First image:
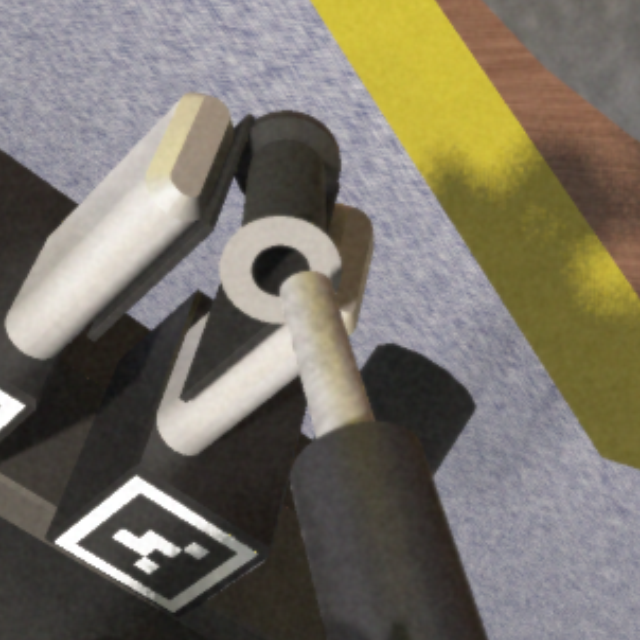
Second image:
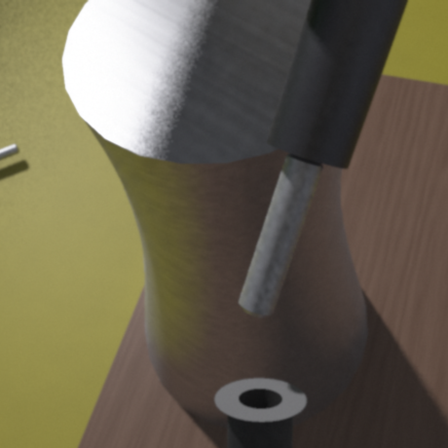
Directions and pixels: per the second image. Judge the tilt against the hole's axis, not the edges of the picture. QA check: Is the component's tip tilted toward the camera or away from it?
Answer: The tip is tilted 2° away from the camera.
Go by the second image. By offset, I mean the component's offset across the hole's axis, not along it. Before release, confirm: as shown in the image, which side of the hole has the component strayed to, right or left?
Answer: Left
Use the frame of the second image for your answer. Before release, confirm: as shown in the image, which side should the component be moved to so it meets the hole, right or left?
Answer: Right
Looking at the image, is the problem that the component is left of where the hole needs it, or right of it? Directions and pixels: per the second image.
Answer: It's left of it.
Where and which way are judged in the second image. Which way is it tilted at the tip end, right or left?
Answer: left
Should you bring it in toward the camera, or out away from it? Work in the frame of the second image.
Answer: In toward the camera
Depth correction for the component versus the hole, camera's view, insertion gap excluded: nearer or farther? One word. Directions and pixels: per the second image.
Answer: nearer
